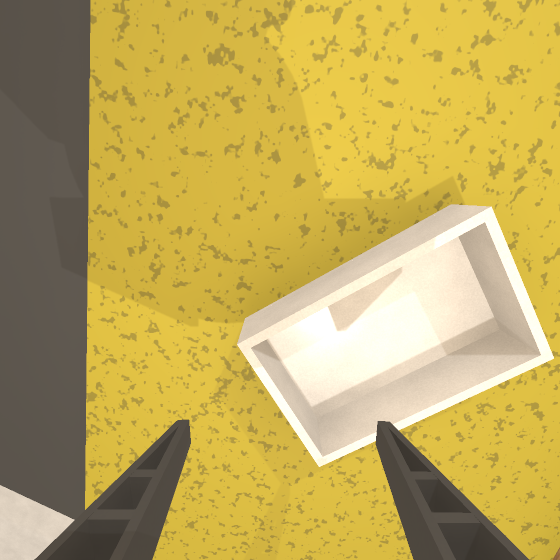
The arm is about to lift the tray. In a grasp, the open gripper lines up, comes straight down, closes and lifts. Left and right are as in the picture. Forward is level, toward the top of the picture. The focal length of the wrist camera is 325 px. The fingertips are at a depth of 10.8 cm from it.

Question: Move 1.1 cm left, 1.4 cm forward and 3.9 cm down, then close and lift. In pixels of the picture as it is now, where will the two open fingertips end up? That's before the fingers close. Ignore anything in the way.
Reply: [188, 342] and [329, 343]

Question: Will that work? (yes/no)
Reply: yes

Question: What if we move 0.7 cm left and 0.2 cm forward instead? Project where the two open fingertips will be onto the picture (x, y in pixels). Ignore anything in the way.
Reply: [168, 426] and [354, 427]

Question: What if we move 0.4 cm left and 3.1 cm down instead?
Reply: [200, 380] and [346, 380]

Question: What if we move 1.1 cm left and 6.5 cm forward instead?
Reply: [136, 235] and [355, 235]

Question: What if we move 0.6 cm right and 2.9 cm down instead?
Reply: [224, 383] and [373, 384]

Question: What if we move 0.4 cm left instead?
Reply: [178, 431] and [364, 432]

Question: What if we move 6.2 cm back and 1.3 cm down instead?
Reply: [208, 536] and [357, 537]
